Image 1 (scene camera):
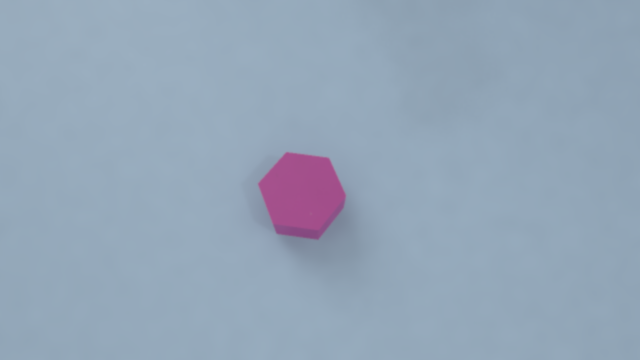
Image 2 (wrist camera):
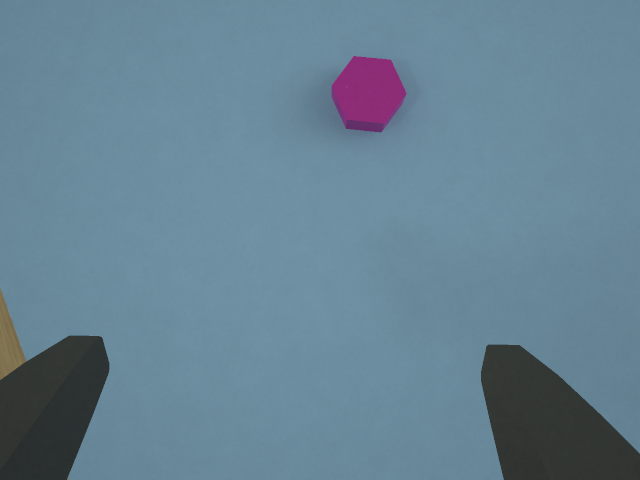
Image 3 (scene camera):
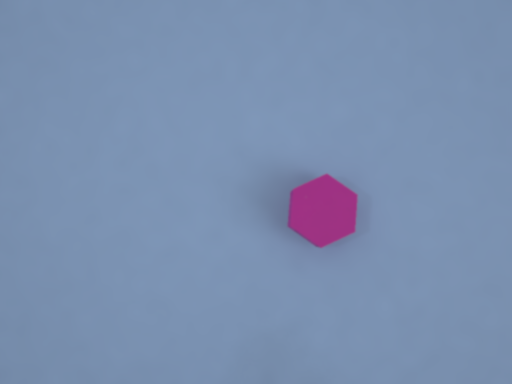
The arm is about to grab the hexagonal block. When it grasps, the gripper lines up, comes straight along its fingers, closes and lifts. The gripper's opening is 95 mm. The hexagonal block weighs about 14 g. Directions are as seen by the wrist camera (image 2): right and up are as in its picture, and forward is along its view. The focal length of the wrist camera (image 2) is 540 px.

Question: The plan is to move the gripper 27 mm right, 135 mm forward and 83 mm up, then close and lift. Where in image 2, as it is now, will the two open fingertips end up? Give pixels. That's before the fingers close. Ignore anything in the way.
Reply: [266, 130] and [456, 132]

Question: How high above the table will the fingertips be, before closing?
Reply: 12 mm

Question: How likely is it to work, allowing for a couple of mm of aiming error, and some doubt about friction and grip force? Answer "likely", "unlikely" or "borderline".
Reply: unlikely
